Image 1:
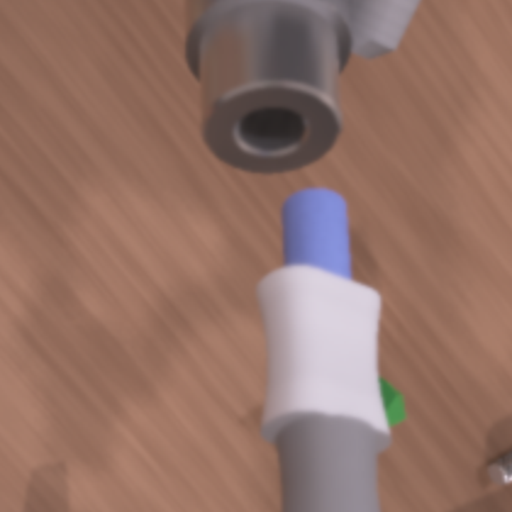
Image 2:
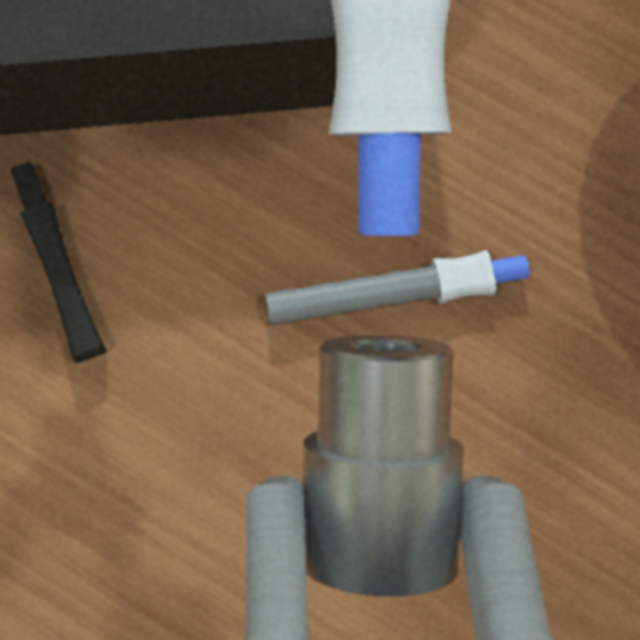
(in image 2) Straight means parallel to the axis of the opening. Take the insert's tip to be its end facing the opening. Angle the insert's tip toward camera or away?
away
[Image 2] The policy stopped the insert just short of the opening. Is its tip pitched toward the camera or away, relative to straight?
Its tip is pitched toward the camera.
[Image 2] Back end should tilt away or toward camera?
toward
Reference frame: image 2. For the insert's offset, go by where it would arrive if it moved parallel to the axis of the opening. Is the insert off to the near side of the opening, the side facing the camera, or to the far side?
near
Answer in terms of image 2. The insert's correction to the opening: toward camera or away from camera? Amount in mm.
Away from camera, 5.0 mm.
